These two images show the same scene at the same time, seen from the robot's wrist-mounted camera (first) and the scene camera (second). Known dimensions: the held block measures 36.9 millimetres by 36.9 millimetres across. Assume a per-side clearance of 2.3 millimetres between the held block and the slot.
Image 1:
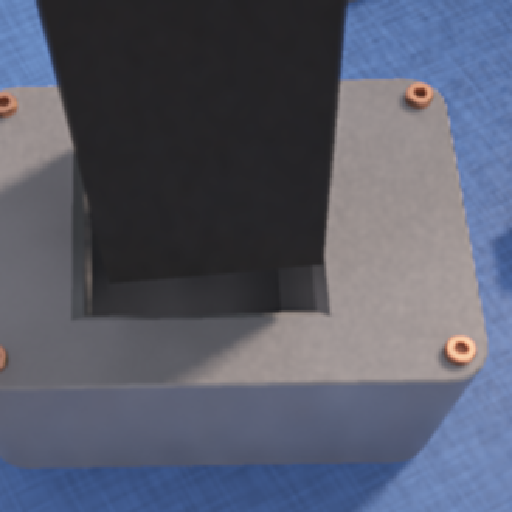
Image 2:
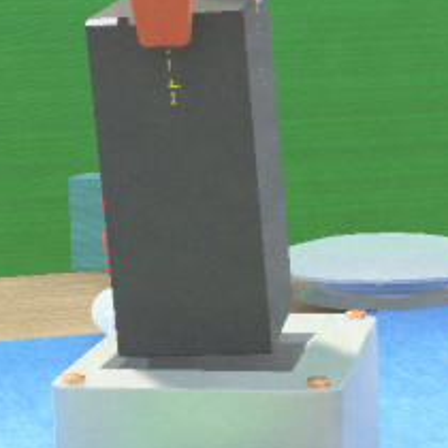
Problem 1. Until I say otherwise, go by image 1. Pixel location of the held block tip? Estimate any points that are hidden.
(210, 191)
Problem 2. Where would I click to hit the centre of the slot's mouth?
(195, 210)
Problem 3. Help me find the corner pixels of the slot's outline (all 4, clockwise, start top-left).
(83, 123), (299, 118), (318, 306), (82, 310)
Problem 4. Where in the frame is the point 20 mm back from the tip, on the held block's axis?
(203, 109)
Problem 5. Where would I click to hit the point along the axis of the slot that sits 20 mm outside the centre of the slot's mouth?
(202, 135)
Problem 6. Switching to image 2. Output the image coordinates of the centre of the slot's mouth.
(212, 350)
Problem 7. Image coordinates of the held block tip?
(208, 331)
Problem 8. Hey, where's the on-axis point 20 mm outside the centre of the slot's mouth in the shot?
(209, 268)
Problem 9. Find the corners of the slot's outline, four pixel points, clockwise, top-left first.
(108, 367), (147, 332), (308, 334), (284, 370)
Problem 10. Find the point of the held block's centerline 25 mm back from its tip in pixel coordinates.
(199, 232)
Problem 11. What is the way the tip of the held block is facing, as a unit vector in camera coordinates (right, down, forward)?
[0.09, 0.98, 0.17]
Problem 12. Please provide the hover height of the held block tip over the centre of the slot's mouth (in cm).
0.40
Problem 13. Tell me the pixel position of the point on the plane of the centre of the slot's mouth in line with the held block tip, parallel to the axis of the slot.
(209, 348)
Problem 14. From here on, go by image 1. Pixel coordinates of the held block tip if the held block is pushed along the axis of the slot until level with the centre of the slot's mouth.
(208, 205)
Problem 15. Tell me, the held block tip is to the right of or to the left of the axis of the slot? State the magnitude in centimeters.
0.22 cm right
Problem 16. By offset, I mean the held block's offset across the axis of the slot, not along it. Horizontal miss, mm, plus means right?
2.2 mm
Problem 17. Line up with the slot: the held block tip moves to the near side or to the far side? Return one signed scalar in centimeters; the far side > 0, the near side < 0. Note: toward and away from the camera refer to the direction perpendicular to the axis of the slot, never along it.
-0.14
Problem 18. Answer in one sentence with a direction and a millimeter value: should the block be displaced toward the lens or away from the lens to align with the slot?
It should be displaced 1.4 mm toward the lens.
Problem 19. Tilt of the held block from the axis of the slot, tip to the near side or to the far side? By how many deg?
1° to the near side
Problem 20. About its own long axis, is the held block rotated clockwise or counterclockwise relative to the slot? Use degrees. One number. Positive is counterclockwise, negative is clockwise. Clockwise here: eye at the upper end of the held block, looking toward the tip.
0
